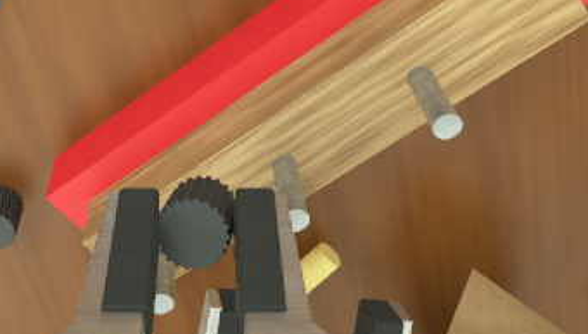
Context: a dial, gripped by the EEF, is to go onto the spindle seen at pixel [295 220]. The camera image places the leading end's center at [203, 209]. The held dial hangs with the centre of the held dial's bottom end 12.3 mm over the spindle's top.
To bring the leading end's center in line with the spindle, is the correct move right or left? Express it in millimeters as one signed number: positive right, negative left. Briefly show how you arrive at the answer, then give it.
Leading end at [203, 209], spindle at [295, 220]
Gap along the axis ≈ 12.3 mm
Pushed straight on, it lands at [202, 177]
Its miss has a component of 87.1 px left
Scale that way ≈ 4.18 px/mm
Offset = 87.1 / 4.18 = 20.8 mm
Final answer: 20.8
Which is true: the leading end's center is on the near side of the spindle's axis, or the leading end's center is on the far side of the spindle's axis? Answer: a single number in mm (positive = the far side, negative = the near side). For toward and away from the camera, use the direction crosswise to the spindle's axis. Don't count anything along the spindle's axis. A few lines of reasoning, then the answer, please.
Leading end at [203, 209], spindle at [295, 220]
Gap along the axis ≈ 12.3 mm
Pushed straight on, it lands at [202, 177]
Its miss has a component of 55.1 px to the near side
Scale that way ≈ 3.38 px/mm
Offset = 55.1 / 3.38 = 16.3 mm
Final answer: -16.3
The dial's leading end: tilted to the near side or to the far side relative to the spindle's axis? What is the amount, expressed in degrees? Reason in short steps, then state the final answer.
Leading end at [203, 209]
10 mm back along its center line: [195, 225]
If it were straight, that would be at [205, 237]
The difference has a component of 11.5 px to the near side
At about 3.78 px/mm, that's 11.5 / 3.78 = 3.0 mm
Its rear end leans asin(3.0 / 10) = 17° that way, so its leading end points to the far side
Final answer: 17° to the far side
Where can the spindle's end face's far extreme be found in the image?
[296, 231]
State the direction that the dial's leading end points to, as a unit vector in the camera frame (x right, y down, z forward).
[0.15, -0.23, 0.96]
